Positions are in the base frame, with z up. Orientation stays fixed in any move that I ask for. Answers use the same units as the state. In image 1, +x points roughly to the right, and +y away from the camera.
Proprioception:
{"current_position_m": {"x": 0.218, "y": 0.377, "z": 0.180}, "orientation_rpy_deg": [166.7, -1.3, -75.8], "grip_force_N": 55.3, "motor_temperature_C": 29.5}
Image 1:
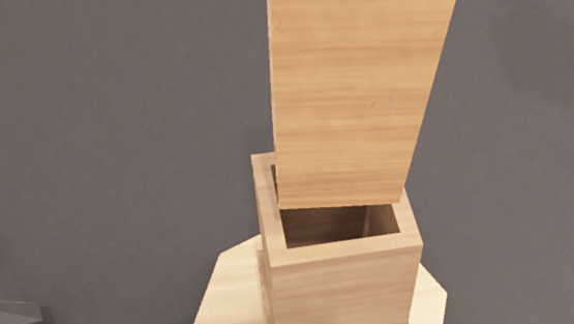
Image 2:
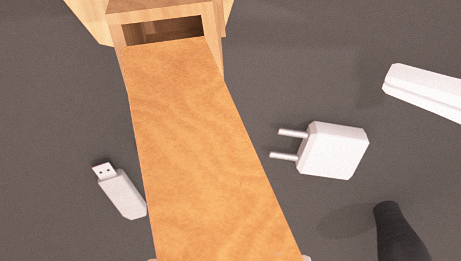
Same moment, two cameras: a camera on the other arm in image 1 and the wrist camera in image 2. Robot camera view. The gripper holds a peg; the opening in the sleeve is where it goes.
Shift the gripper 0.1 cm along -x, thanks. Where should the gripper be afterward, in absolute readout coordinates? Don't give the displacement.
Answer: {"x": 0.217, "y": 0.377, "z": 0.180}
